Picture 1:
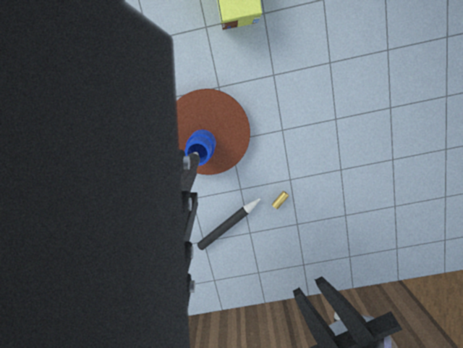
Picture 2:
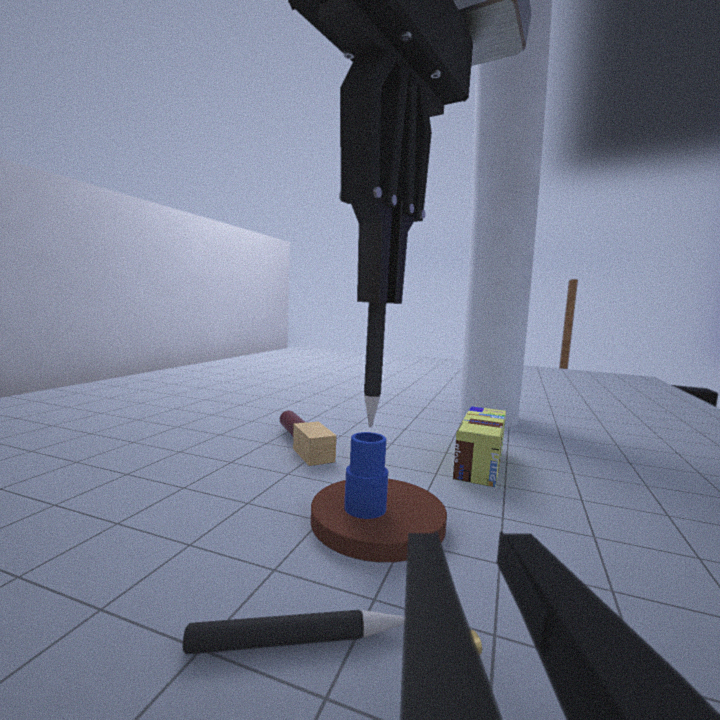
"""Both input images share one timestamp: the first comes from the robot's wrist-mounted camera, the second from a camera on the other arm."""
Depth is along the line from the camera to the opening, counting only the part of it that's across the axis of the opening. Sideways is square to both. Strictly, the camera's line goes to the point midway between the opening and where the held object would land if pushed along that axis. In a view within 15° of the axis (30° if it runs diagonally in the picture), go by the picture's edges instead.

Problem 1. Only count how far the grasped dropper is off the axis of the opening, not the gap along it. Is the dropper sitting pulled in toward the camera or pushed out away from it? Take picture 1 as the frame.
Pulled in toward the camera, 1.3 mm.
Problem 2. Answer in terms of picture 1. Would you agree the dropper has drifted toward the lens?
Yes
